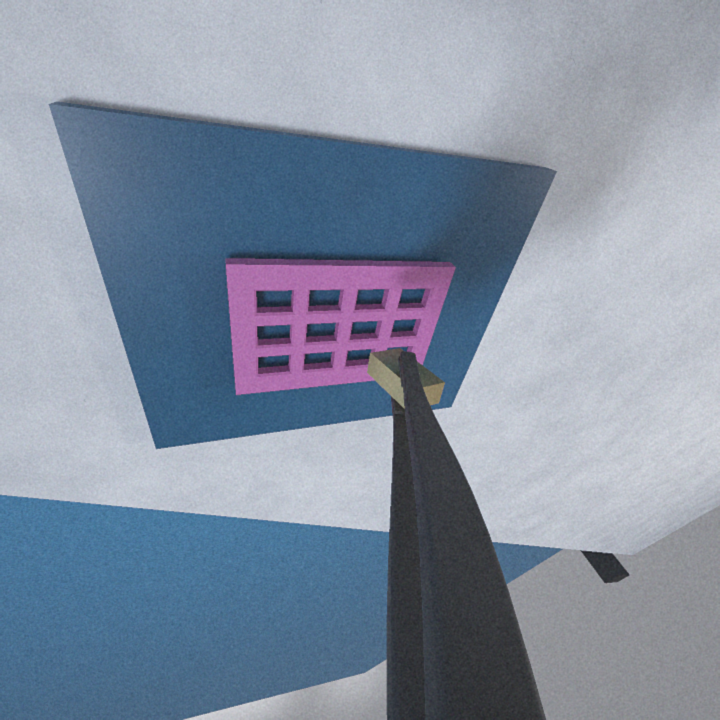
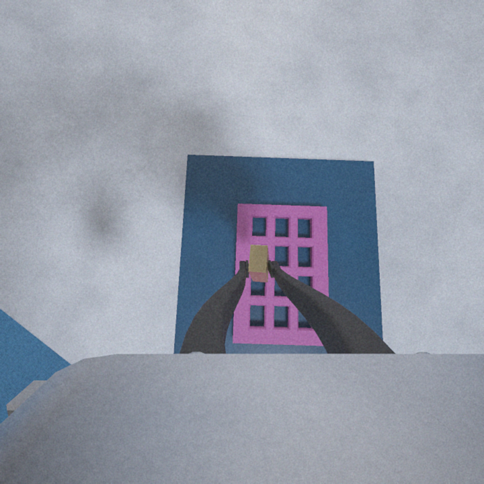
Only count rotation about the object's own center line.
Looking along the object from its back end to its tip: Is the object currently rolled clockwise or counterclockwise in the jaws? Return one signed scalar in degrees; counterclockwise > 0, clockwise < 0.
-6
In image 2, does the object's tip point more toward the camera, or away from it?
Away
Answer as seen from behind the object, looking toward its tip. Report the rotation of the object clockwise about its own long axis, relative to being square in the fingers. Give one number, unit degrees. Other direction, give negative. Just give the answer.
6
